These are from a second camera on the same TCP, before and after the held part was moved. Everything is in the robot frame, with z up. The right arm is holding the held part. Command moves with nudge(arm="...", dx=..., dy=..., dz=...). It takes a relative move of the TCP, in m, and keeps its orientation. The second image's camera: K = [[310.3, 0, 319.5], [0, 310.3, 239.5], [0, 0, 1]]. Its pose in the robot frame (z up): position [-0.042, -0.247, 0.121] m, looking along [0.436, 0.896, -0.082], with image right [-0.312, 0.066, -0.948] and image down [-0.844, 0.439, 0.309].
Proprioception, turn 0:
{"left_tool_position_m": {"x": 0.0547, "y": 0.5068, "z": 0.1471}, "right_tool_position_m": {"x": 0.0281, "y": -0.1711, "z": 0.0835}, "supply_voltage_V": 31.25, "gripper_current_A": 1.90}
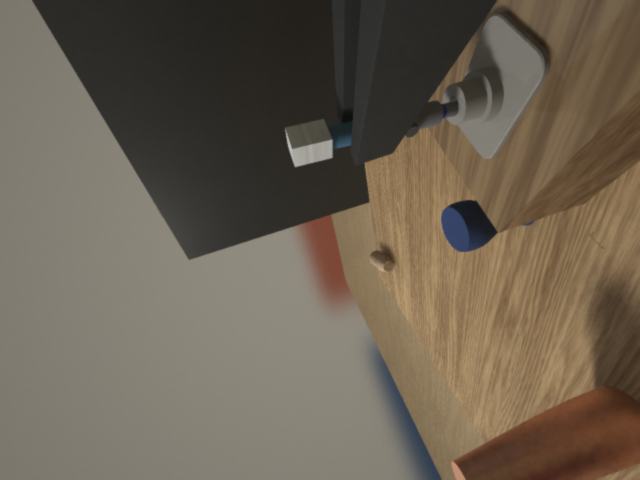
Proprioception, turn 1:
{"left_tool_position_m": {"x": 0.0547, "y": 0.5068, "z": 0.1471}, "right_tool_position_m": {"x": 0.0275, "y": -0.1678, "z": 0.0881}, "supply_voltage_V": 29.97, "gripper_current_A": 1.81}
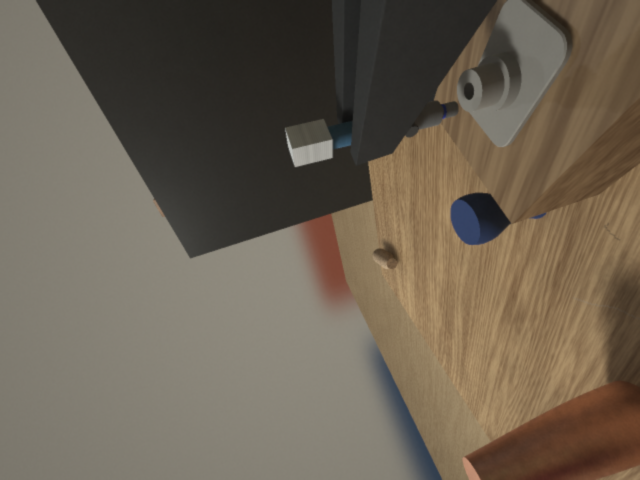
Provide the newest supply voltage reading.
29.97 V
